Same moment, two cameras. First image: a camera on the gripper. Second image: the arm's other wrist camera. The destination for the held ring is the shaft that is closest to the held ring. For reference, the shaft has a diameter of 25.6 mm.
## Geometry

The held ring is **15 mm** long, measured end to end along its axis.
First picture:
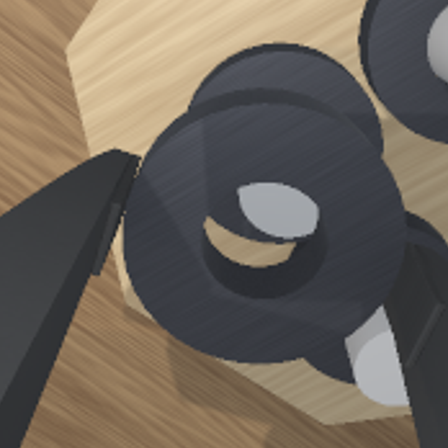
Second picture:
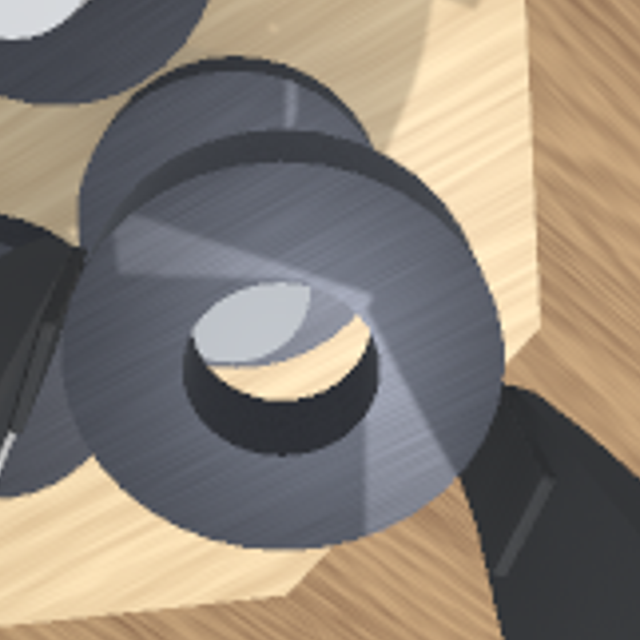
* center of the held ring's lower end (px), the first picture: [260, 214]
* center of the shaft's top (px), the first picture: [290, 191]
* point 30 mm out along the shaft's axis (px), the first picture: [302, 248]
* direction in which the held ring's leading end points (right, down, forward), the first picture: [-0.04, -0.30, 0.95]
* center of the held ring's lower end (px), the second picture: [280, 322]
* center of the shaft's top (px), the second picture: [229, 291]
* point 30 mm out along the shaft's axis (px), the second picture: [223, 384]
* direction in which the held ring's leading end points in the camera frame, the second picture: [0.04, -0.38, 0.92]
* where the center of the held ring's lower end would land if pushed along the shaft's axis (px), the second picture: [279, 288]
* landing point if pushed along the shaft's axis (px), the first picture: [258, 193]
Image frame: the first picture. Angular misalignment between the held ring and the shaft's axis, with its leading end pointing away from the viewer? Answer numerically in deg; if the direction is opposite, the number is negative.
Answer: 1
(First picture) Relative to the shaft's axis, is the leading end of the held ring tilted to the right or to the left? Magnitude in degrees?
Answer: left, 1°
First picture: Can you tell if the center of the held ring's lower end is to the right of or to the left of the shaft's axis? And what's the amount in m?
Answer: left, 0.008 m
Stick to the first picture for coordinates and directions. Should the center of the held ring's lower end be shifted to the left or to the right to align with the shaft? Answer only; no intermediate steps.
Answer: right
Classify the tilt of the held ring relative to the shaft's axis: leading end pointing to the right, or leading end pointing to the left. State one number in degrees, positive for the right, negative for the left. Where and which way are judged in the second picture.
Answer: 1
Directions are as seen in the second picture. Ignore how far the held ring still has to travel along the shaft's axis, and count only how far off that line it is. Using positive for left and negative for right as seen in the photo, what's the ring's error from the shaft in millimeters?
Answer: -8 mm
